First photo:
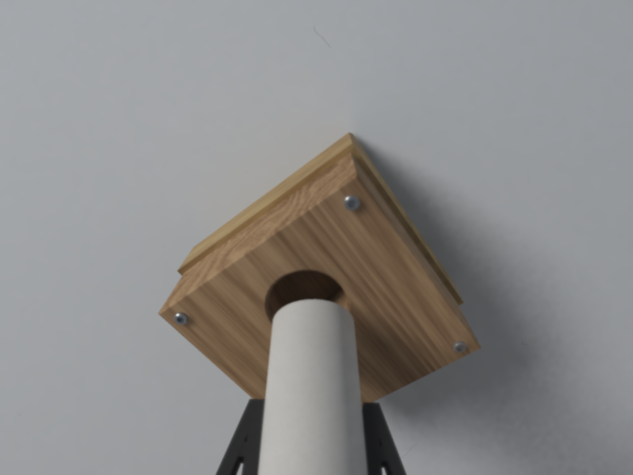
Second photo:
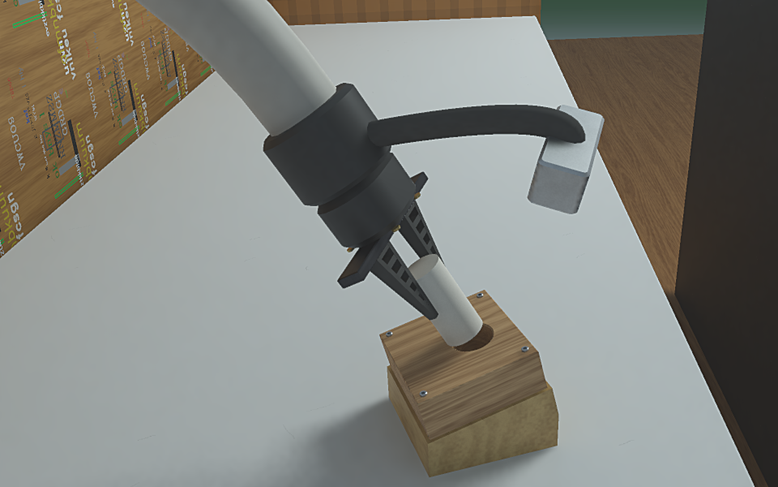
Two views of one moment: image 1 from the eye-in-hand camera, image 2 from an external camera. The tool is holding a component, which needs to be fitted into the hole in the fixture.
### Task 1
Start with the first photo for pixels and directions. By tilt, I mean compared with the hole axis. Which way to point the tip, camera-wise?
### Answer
Away from the camera.
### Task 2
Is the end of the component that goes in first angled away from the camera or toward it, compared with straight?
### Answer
toward
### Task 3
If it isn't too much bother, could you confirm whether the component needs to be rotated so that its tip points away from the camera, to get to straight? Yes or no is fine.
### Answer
Yes
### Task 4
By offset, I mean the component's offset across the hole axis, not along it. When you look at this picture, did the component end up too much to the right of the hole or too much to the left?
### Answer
right
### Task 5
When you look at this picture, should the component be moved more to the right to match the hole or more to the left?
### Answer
left
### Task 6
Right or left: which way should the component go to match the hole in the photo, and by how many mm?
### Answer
Left, 2.1 mm
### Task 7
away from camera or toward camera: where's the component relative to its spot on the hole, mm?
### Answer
away from camera, 2.5 mm
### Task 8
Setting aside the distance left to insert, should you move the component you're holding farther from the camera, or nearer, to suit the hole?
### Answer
Nearer
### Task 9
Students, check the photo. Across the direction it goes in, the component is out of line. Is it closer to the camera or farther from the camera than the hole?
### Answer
Farther
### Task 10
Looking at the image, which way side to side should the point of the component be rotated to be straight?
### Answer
Right
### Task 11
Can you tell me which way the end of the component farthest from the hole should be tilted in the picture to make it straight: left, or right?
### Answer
Left
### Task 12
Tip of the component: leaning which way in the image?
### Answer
Left
